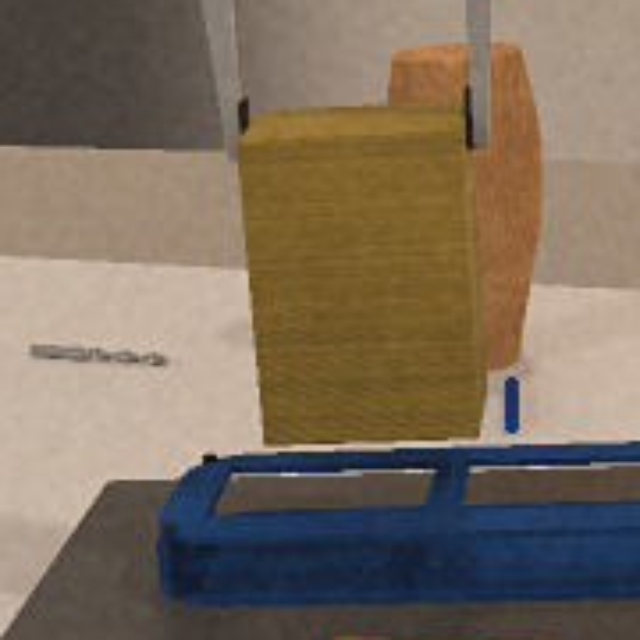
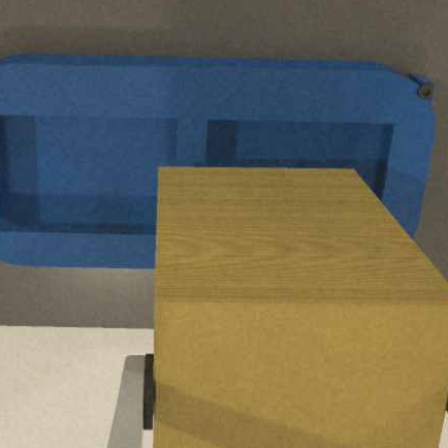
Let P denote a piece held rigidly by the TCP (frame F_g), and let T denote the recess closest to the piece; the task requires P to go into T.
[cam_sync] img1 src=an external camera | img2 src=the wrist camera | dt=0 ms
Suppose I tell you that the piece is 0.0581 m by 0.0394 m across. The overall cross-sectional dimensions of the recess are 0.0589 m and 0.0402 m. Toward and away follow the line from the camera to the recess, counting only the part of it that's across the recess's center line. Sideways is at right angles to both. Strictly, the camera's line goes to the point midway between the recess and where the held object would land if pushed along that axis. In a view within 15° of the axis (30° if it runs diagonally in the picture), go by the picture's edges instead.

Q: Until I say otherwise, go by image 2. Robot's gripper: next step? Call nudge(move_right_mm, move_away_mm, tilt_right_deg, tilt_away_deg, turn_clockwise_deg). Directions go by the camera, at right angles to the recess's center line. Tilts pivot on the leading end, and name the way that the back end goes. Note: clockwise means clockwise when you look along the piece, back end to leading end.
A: nudge(17.8, -2.5, 0, 1, 1)
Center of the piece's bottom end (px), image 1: (378, 419)
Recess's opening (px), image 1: (323, 488)
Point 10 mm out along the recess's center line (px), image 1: (320, 454)
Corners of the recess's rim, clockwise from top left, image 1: (231, 467), (436, 461), (423, 510), (205, 516)
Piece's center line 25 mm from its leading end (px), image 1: (372, 332)
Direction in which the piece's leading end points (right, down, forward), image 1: [0.08, 0.95, 0.30]
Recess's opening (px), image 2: (295, 181)
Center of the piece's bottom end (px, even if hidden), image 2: (251, 228)
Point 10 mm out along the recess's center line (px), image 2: (300, 192)
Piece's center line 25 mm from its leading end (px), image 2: (262, 263)
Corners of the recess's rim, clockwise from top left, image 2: (207, 119), (394, 123), (376, 239), (201, 235)
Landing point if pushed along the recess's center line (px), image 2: (246, 208)
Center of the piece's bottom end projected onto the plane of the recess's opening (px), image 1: (382, 475)

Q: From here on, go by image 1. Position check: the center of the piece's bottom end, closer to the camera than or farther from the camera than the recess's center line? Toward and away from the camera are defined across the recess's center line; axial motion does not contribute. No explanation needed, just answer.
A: Farther

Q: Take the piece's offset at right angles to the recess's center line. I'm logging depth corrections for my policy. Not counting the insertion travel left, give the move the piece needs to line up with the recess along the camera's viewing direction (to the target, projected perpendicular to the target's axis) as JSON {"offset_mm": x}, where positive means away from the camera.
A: {"offset_mm": -7.2}
